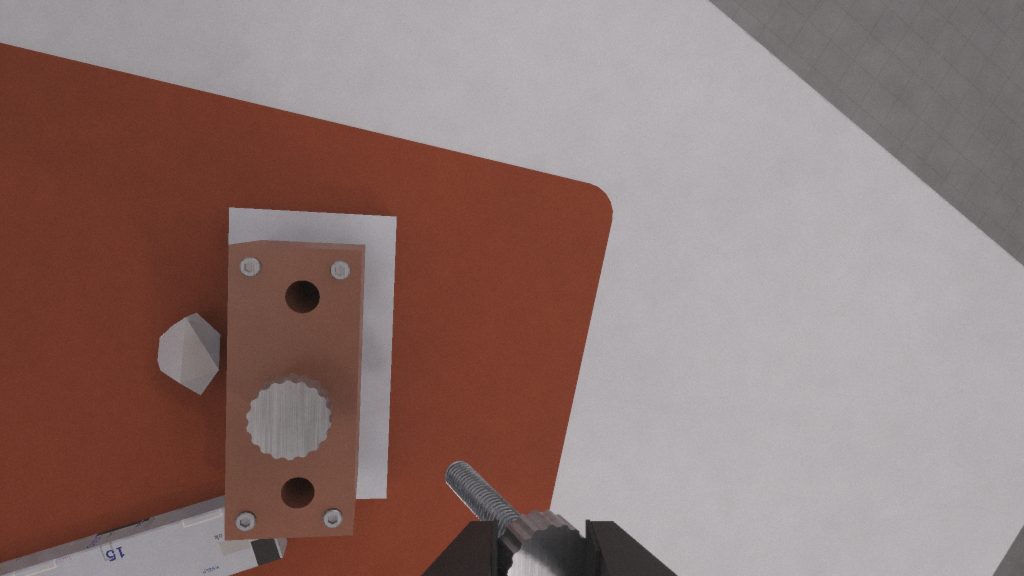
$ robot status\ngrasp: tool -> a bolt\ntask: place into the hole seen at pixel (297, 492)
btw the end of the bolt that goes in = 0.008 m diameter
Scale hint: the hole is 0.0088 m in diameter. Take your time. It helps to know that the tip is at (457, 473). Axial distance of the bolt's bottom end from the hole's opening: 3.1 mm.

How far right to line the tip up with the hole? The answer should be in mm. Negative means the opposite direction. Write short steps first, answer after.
Tip at (457, 473), hole at (297, 492)
Gap along the axis ≈ 3.1 mm
Pushed straight in, it lands at (456, 469)
Its miss has a component of 158.8 px right
Scale that way ≈ 3.67 px/mm
Offset = 158.8 / 3.67 = 43.3 mm
So: -43.3
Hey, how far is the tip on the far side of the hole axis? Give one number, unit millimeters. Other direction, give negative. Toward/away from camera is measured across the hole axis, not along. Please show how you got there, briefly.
Tip at (457, 473), hole at (297, 492)
Gap along the axis ≈ 3.1 mm
Pushed straight in, it lands at (456, 469)
Its miss has a component of 13.9 px towards the camera
Scale that way ≈ 3.48 px/mm
Offset = 13.9 / 3.48 = 4.0 mm
So: -4.0
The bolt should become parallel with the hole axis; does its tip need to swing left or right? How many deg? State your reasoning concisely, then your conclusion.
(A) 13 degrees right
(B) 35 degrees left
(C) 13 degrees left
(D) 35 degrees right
Tip at (457, 473)
50 mm back along its center line: (536, 555)
If it were straight, that would be at (486, 564)
The difference has a component of 51.6 px right
At about 4.73 px/mm, that's 51.6 / 4.73 = 10.9 mm
Its back end leans asin(10.9 / 50) = 13° that way, so its tip points left
So: A
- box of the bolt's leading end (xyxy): [444, 460, 470, 487]
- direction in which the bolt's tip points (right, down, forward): [-0.41, -0.09, 0.91]
